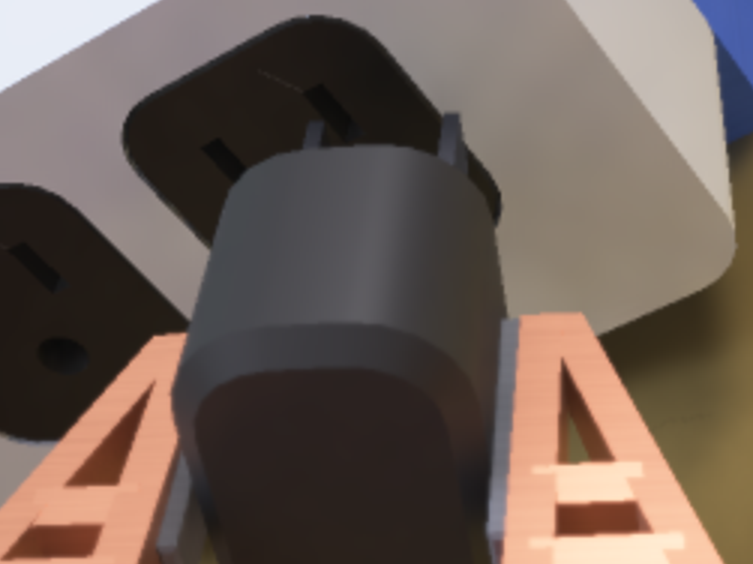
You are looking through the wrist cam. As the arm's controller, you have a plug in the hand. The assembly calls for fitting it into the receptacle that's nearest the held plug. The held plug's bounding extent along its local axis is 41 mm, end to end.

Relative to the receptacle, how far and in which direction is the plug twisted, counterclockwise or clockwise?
It's twisted 27° clockwise.

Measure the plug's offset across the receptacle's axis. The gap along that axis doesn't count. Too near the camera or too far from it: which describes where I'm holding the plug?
Too near the camera.

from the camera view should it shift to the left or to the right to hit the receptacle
to the left

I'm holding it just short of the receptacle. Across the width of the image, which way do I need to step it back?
To the left.

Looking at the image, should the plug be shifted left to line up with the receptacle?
Yes
